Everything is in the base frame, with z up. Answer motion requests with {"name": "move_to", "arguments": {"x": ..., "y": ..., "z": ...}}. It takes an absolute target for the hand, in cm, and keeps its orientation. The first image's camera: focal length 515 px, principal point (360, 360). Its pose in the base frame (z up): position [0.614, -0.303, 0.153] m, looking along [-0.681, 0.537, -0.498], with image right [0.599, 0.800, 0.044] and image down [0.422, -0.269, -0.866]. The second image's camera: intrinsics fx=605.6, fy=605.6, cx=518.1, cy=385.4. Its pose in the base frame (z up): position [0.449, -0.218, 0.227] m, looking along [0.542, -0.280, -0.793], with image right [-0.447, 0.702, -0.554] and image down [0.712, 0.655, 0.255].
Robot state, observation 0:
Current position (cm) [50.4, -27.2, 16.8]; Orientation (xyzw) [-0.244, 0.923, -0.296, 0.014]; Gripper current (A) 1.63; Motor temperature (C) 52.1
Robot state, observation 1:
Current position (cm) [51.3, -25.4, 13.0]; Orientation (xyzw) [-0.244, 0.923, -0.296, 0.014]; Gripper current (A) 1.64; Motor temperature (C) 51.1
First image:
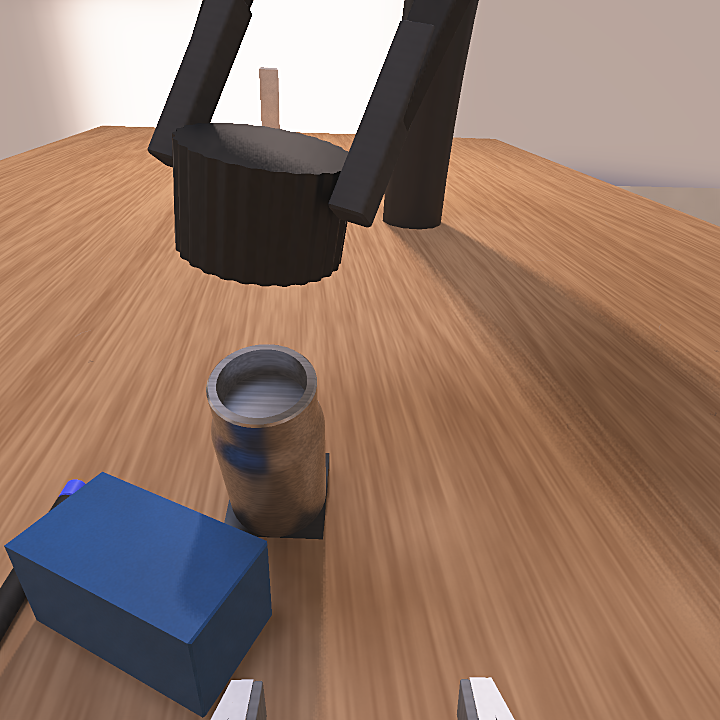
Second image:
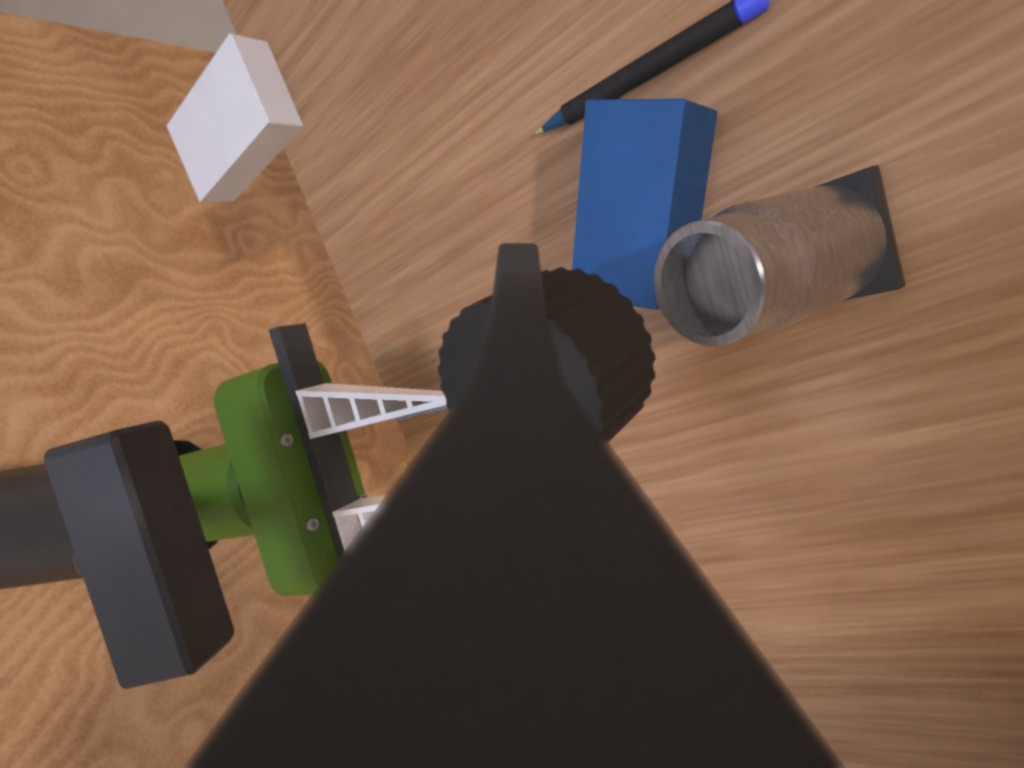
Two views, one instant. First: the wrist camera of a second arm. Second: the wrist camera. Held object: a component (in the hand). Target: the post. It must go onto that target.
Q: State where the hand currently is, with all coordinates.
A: [51.3, -25.4, 13.0]
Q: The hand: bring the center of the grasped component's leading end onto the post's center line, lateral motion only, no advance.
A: {"name": "move_to", "arguments": {"x": 50.9, "y": -25.7, "z": 13.0}}
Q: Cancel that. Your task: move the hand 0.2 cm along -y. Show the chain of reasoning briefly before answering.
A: Now at [51.3, -25.4, 13.0]
Move by [0.0, -0.2, 0.0]
x: 51.3 + 0.0 = 51.3
y: -25.4 - 0.2 = -25.6
z: 13.0 + 0.0 = 13.0
So: {"name": "move_to", "arguments": {"x": 51.3, "y": -25.6, "z": 13.0}}
